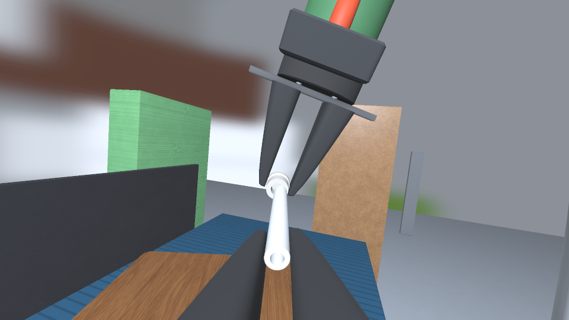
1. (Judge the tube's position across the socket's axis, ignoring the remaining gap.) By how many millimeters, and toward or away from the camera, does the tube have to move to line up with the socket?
1.8 mm toward the camera.

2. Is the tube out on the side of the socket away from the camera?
Yes

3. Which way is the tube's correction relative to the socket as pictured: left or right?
Left

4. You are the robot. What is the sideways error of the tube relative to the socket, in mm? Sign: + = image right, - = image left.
+3.4 mm

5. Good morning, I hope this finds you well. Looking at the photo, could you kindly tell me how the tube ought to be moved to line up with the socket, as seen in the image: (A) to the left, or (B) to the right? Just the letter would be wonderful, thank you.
A

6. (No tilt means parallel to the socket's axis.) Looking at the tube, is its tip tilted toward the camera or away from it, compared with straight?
away

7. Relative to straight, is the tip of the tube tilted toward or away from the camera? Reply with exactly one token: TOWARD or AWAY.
AWAY

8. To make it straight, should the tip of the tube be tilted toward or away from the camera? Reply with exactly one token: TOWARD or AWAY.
TOWARD
